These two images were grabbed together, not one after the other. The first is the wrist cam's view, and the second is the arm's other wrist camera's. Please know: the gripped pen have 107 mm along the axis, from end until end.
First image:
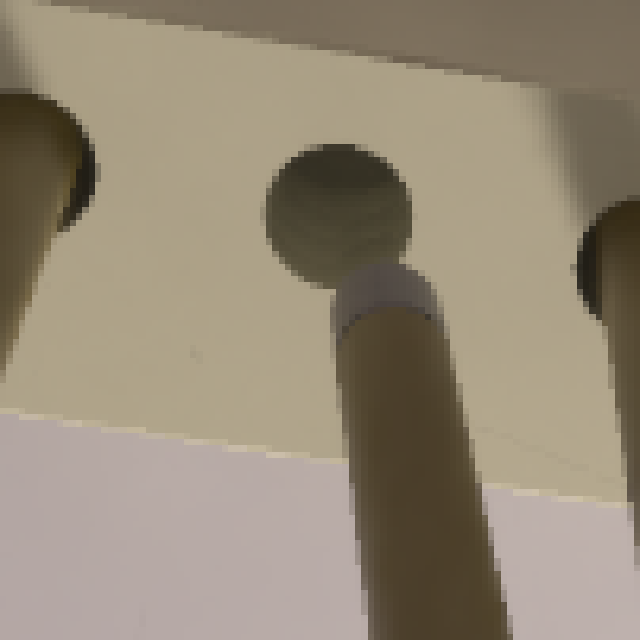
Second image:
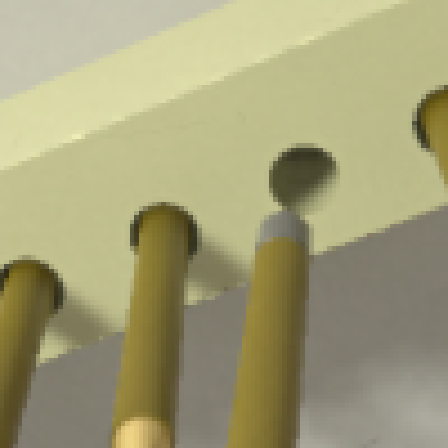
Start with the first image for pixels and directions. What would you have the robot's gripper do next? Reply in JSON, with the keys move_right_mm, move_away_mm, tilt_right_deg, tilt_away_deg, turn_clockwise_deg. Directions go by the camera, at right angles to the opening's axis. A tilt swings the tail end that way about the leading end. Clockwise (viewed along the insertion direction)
{"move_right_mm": -4.1, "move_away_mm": -0.4, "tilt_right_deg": -4, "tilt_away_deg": 0, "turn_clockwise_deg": 0}
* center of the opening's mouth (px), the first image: (338, 217)
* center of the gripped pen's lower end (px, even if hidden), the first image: (384, 311)
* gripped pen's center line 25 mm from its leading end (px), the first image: (406, 441)
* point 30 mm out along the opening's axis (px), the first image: (326, 348)
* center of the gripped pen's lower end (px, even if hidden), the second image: (285, 234)
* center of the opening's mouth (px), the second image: (304, 180)
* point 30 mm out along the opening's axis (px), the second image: (313, 250)
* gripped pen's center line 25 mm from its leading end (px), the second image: (277, 305)
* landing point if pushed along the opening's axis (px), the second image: (281, 188)
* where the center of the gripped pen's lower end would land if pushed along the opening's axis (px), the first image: (388, 227)
